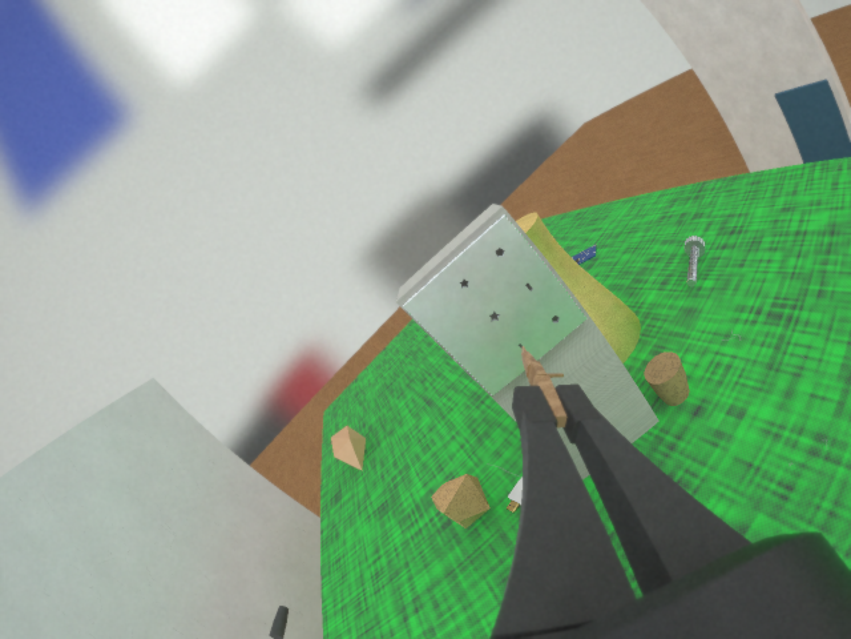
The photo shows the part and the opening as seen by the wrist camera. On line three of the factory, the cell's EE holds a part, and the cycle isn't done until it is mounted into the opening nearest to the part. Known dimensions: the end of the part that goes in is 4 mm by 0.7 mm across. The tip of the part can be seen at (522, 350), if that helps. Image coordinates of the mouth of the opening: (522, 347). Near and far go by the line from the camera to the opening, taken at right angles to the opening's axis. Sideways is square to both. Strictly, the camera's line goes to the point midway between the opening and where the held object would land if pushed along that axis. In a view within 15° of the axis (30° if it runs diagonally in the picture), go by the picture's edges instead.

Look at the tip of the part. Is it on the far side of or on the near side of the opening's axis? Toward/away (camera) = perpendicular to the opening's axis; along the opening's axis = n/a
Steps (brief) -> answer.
Tip at (522, 350), opening at (522, 347)
Gap along the axis ≈ 9.3 mm
Pushed straight in, it lands at (517, 341)
Its miss has a component of 6.9 px to the near side
Scale that way ≈ 1.96 px/mm
Offset = 6.9 / 1.96 = 3.5 mm
So: Near side

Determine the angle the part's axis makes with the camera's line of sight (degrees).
28 deg

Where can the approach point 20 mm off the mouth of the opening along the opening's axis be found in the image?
(533, 367)

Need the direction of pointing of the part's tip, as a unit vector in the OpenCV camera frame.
[0.01, -0.34, 0.94]
